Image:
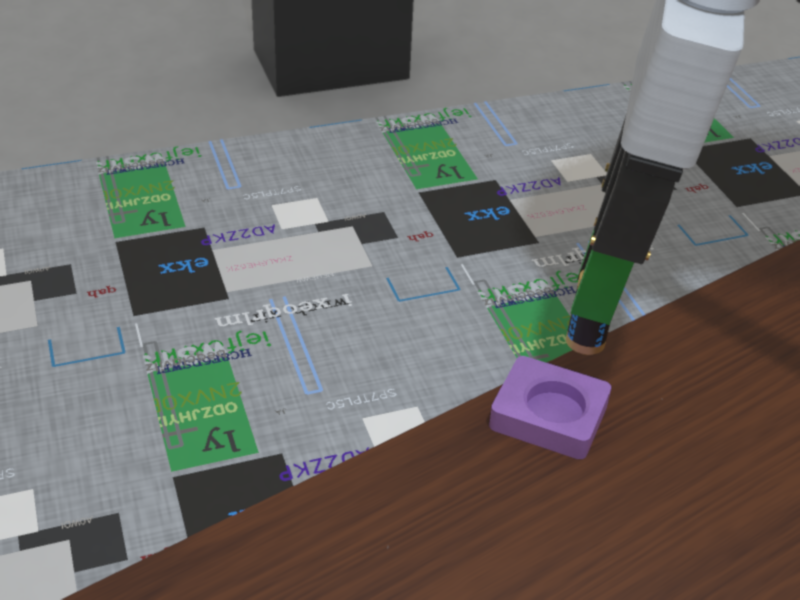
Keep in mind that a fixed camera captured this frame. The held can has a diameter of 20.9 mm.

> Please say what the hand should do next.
Swing the held can's upper end 4.5° to the near side, pivoting on its leading end. Shift the held can 8.9 mm left and 37.6 mm to the near side. Then push it straight in.
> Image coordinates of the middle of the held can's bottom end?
(584, 344)
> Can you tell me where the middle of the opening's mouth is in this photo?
(556, 398)
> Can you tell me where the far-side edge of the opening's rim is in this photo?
(560, 379)
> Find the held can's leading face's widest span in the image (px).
32 px
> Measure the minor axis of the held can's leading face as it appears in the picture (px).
19 px
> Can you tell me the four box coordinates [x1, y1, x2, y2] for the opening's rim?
[527, 378, 586, 420]
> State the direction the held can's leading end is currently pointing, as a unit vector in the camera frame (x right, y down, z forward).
[-0.08, 0.80, 0.59]
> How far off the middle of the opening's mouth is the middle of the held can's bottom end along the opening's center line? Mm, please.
6.9 mm
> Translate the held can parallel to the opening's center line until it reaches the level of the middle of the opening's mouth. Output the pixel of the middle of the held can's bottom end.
(582, 354)
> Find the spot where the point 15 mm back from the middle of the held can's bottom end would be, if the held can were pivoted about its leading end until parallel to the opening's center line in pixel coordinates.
(588, 323)
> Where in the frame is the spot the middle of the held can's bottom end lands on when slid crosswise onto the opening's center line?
(558, 389)
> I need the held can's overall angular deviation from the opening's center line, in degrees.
4.8°
